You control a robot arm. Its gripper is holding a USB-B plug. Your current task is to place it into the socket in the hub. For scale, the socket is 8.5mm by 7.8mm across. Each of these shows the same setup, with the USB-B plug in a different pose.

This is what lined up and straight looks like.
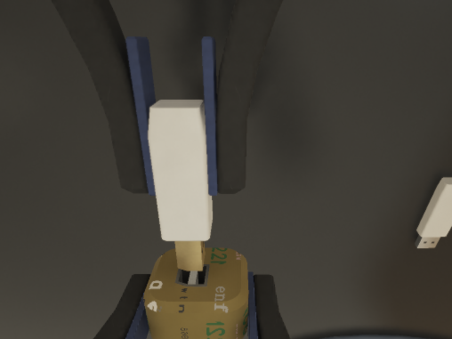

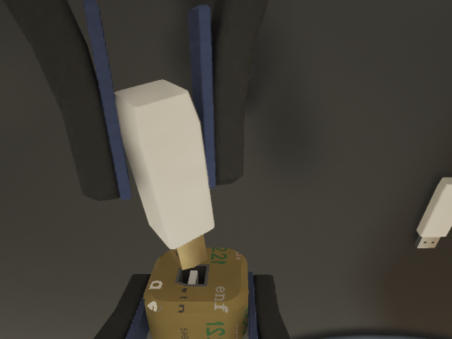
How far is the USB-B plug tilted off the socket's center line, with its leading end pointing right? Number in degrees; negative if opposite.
5

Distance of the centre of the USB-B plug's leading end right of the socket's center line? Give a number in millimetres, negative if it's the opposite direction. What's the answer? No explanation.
-1

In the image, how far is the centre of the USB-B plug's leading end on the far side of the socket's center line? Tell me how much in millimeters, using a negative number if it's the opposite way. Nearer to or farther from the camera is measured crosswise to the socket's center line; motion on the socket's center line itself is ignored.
-4

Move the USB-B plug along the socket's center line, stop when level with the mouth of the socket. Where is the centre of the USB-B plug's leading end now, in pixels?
(191, 284)

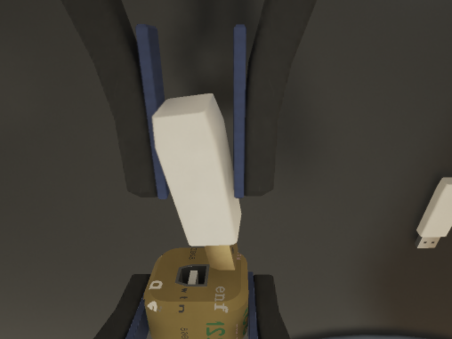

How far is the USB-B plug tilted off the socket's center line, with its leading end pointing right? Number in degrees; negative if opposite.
10

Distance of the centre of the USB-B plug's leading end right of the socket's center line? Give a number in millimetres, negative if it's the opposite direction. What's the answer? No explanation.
10

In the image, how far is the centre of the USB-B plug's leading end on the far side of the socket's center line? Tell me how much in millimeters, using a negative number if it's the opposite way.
-3

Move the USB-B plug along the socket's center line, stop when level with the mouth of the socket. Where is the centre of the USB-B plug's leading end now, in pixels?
(224, 278)

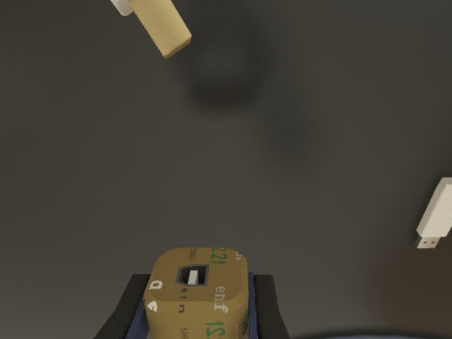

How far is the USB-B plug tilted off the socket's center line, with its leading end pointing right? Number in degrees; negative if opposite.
31

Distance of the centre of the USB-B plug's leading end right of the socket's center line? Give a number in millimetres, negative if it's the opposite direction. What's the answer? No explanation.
1

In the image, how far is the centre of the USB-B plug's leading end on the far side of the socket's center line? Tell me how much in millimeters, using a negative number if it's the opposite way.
5

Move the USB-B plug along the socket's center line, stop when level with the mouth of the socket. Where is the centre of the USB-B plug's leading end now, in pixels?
(195, 265)

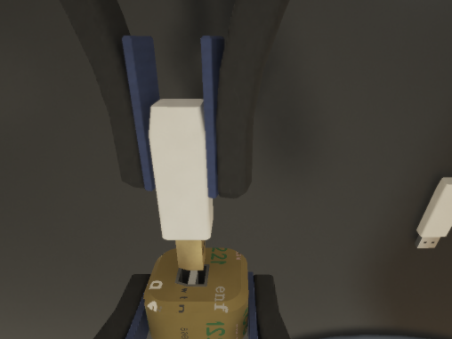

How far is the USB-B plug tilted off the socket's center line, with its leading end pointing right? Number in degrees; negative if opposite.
0

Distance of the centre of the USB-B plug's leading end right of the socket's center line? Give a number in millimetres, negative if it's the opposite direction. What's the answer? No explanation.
0

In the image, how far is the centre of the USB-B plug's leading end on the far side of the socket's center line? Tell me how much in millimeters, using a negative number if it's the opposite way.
0

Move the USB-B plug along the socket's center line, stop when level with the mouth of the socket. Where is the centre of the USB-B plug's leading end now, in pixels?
(193, 274)

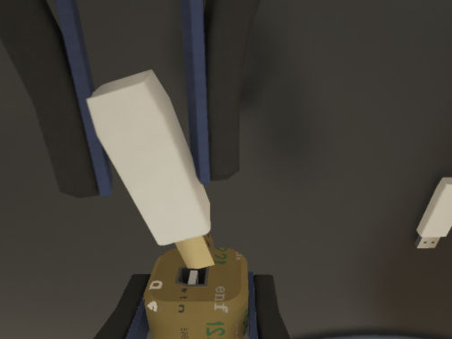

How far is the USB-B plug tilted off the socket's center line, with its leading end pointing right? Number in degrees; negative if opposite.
16

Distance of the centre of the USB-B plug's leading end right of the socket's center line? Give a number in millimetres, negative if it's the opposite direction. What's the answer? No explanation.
3

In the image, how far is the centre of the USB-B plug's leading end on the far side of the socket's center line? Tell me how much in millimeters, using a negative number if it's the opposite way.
-8

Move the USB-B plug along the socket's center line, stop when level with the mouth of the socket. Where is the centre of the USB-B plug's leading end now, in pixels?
(203, 292)

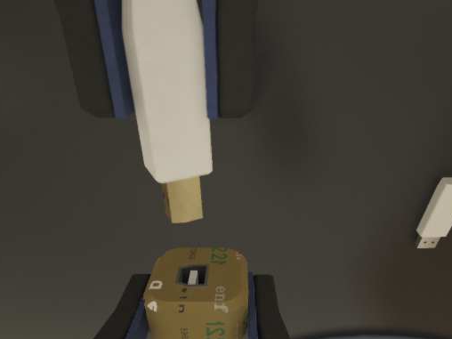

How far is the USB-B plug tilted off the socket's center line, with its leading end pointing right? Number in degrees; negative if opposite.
1

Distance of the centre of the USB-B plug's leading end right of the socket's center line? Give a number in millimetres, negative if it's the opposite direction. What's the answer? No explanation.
-1

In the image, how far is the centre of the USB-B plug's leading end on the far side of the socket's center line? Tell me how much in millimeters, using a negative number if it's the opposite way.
-7

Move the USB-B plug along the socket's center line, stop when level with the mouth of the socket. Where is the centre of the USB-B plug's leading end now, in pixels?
(190, 290)

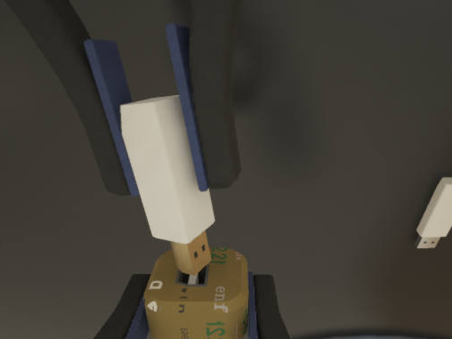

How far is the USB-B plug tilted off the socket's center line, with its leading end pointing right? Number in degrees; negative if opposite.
8

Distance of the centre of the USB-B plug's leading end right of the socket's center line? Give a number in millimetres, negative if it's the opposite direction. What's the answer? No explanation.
0

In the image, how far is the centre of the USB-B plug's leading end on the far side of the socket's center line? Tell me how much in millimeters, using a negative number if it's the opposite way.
-3

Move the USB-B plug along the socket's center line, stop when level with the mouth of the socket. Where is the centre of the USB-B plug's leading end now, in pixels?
(194, 281)
